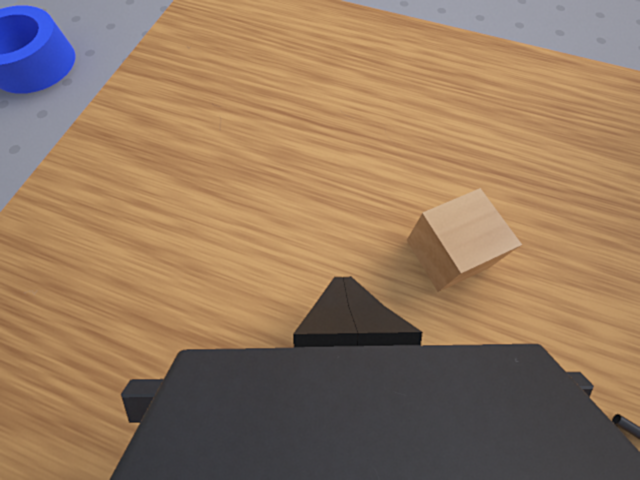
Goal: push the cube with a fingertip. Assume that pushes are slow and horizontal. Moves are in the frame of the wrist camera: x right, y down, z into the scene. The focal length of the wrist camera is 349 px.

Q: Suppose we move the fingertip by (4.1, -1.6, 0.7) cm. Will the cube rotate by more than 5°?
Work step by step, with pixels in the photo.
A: The push goes from (342, 293) to (438, 252).
In the photo, it goes mostly right.
The center of mass is at (458, 242).
The push's line passes through the center of mass.
Pushing right, through the center of mass, slides it with almost no turn.
Answer: No

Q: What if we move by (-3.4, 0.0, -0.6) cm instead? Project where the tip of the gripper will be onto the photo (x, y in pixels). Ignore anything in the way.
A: (254, 296)

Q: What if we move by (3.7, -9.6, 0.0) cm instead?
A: (435, 52)

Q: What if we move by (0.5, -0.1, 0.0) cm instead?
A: (354, 291)

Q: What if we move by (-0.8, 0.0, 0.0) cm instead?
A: (323, 293)

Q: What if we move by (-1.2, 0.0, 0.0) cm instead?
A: (313, 293)
